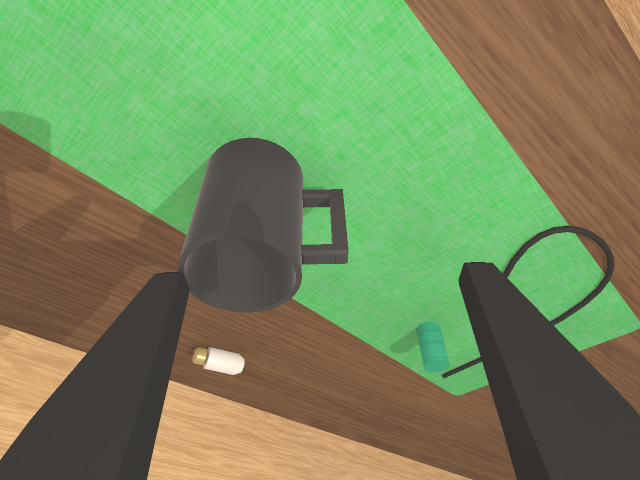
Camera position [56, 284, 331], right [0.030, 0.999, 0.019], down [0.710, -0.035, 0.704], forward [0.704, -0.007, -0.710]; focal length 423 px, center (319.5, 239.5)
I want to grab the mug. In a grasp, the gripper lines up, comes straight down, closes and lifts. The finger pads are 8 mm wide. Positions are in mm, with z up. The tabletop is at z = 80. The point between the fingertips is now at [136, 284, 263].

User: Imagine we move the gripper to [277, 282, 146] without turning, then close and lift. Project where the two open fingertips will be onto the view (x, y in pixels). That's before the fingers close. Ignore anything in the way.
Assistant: [272, 280] and [372, 277]

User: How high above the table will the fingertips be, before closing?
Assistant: 66 mm

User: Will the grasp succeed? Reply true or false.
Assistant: false
